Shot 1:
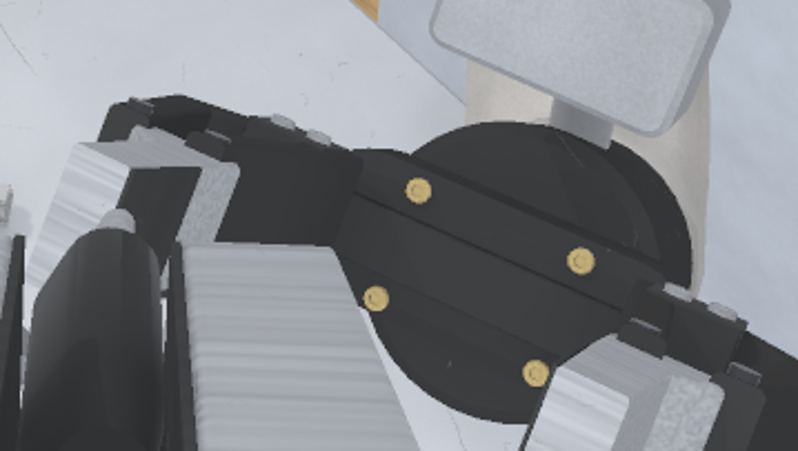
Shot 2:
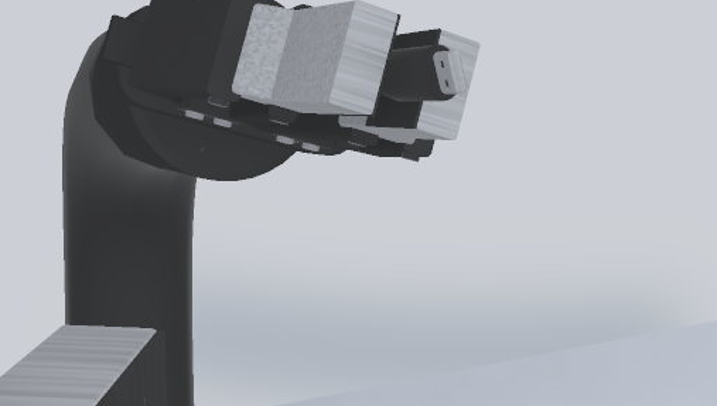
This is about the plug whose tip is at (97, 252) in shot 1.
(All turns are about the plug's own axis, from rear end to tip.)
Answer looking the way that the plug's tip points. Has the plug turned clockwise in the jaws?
Yes
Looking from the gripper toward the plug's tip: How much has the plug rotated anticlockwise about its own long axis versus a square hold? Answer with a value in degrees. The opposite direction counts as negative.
-30
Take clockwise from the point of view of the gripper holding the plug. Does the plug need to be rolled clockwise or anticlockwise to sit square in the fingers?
Anticlockwise
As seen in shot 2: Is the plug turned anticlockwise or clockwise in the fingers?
Anticlockwise
